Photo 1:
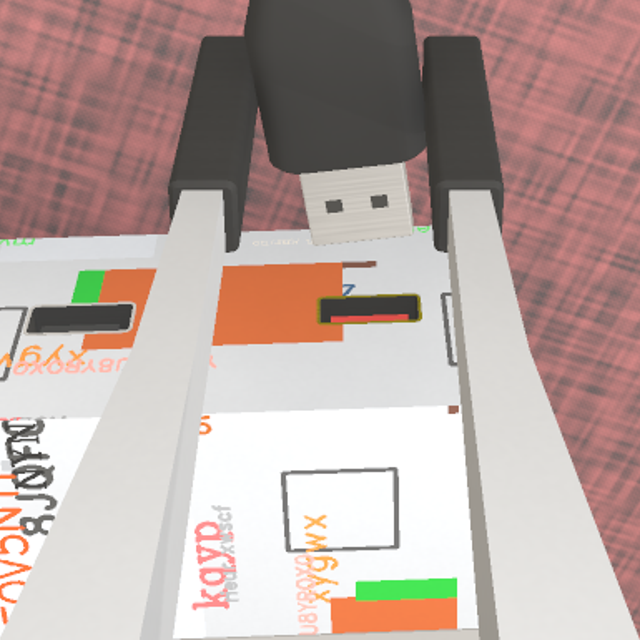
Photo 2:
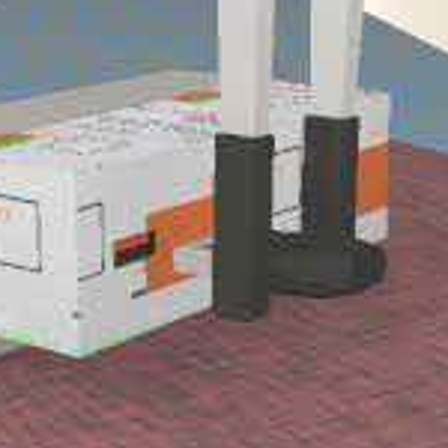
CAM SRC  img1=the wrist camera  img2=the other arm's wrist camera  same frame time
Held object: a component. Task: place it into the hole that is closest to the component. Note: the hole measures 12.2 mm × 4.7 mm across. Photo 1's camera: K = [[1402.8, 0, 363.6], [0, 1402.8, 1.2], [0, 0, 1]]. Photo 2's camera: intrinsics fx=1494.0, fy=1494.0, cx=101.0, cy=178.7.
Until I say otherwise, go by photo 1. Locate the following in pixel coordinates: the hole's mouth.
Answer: (369, 309)
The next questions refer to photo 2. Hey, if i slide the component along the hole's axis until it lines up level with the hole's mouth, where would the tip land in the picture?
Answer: (136, 242)
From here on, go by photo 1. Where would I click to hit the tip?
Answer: (363, 229)
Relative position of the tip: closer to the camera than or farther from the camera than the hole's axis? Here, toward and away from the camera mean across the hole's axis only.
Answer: Closer
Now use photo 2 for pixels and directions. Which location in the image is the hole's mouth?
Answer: (135, 248)
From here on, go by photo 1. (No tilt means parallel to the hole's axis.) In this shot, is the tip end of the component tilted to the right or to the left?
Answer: It's tilted to the right.
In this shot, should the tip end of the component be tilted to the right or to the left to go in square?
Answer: It should be tilted to the left.
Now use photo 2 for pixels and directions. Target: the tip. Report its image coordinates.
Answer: (190, 253)
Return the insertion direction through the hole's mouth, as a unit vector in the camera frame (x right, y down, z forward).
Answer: [-0.75, -0.13, 0.65]
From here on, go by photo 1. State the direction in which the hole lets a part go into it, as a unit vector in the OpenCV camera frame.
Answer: [0.02, 0.89, 0.45]
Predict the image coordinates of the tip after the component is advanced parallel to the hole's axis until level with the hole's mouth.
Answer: (365, 314)
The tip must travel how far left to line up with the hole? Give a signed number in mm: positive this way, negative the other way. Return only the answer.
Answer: -0.4
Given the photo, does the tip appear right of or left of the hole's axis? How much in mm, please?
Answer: 0.4 mm left
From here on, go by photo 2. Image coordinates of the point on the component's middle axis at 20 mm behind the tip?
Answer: (287, 262)
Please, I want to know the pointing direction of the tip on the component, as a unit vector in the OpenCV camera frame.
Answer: [-0.82, -0.05, 0.57]
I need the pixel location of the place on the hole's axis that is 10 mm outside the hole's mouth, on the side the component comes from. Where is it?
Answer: (177, 257)
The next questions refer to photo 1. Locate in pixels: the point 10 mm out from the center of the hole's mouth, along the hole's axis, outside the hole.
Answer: (367, 243)
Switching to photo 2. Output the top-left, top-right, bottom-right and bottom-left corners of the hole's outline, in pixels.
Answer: (113, 243), (155, 230), (155, 253), (114, 267)
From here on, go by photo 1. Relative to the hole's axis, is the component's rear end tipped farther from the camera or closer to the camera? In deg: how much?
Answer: 3° closer
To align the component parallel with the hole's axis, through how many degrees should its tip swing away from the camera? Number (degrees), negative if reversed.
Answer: -3
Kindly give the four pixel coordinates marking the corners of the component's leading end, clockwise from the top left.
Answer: (313, 223), (412, 212), (413, 236), (312, 247)
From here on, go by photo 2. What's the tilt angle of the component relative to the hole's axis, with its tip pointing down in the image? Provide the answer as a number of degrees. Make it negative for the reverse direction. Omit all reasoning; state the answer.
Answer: 5
